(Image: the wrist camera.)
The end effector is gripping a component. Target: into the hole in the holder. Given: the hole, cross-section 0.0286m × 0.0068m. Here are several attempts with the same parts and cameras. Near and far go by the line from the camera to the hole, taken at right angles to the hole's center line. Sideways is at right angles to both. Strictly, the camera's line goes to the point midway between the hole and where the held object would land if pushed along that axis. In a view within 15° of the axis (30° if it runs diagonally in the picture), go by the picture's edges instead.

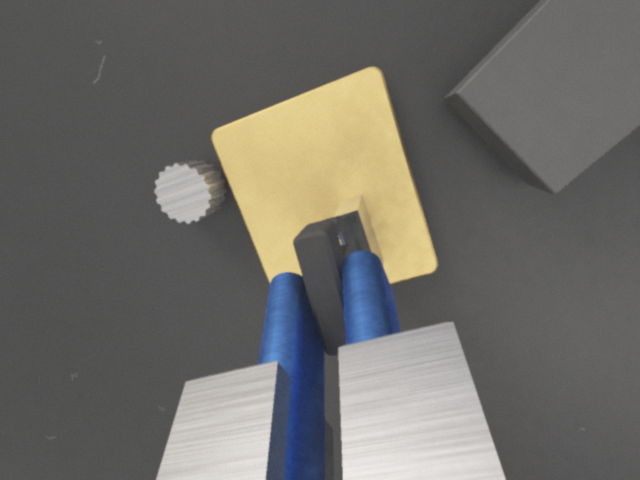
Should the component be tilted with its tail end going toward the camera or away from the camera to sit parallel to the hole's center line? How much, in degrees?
2° away
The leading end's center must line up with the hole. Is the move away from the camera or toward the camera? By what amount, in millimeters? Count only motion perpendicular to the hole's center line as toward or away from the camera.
3 mm away
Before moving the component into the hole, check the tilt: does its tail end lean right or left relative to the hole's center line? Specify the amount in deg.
1° left

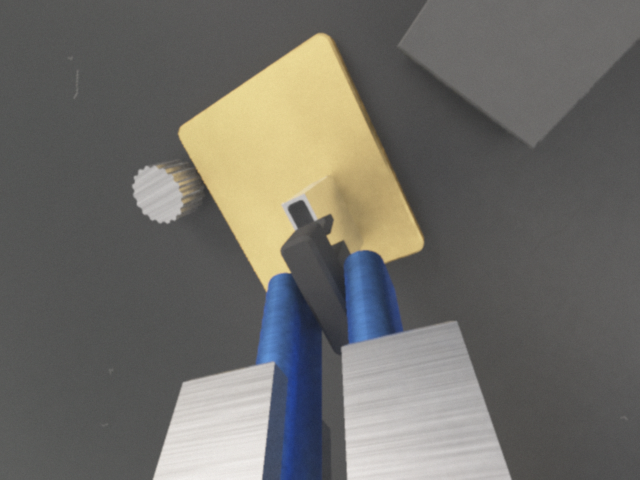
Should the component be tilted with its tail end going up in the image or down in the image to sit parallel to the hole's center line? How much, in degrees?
5° down
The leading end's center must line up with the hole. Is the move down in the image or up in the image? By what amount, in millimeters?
2 mm up
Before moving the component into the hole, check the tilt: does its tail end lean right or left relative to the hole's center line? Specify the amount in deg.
8° right

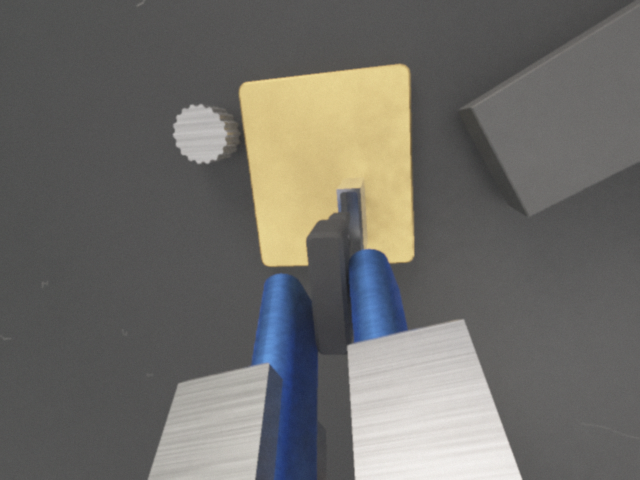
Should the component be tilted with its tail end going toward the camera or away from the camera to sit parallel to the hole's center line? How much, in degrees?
0°
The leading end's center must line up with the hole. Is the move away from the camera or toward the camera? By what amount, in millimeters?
0 mm
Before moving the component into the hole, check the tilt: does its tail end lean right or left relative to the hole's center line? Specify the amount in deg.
0°

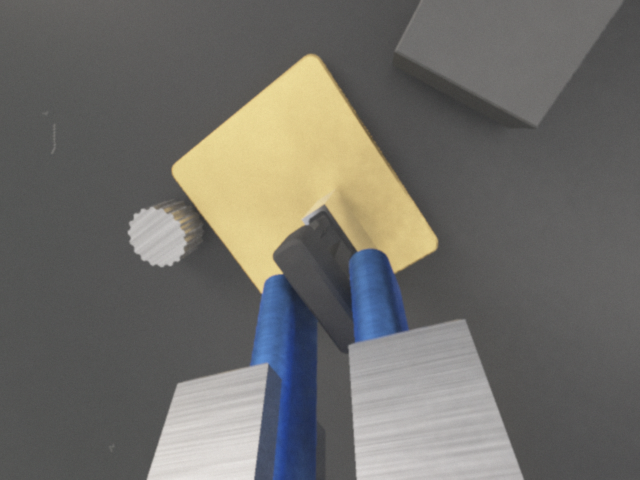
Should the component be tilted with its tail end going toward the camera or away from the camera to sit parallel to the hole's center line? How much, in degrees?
0°
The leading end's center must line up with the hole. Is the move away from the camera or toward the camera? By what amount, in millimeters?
0 mm
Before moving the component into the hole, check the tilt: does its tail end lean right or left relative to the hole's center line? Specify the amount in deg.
0°

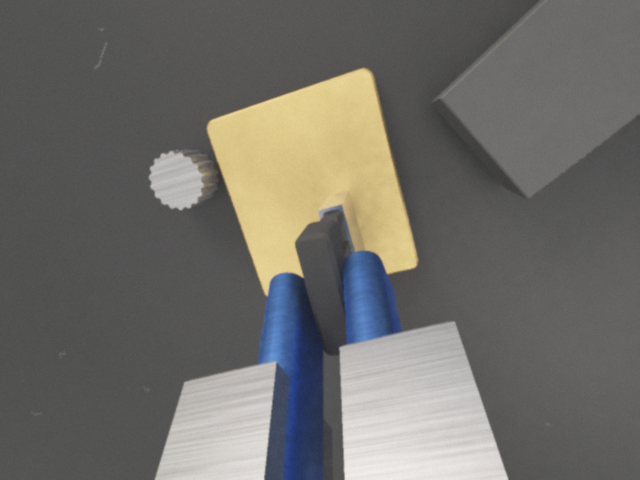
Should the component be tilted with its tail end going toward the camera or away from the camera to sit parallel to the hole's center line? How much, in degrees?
0°
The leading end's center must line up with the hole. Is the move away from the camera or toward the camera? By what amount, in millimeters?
6 mm away
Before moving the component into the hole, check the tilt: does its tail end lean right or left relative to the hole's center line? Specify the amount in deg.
0°

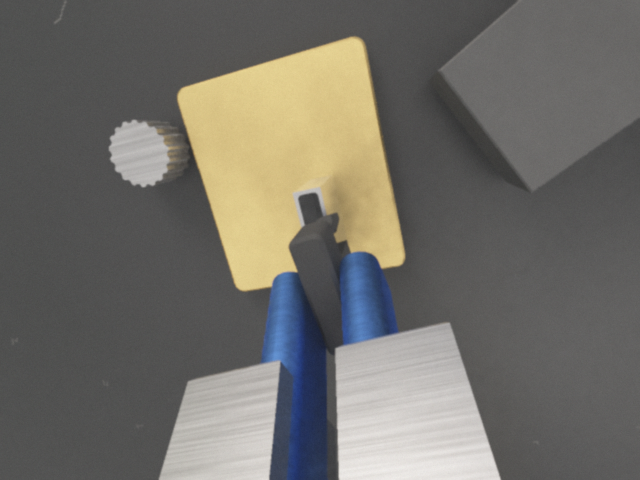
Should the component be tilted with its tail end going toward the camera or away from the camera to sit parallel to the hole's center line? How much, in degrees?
0°
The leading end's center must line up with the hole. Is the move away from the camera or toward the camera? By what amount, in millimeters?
0 mm
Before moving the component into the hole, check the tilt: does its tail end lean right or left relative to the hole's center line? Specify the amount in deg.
0°

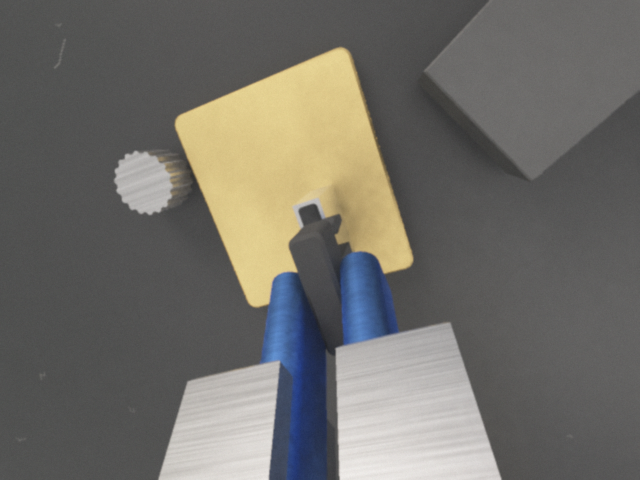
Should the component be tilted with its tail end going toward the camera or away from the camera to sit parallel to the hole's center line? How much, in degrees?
0°
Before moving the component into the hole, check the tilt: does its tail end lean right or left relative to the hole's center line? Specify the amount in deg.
1° left

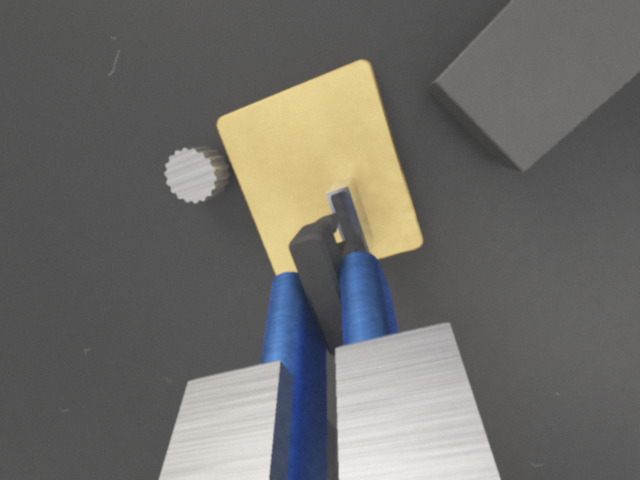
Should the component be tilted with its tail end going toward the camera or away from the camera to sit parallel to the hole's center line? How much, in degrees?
0°
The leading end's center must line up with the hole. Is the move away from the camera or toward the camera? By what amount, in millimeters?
0 mm
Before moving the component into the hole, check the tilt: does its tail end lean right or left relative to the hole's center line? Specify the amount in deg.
0°
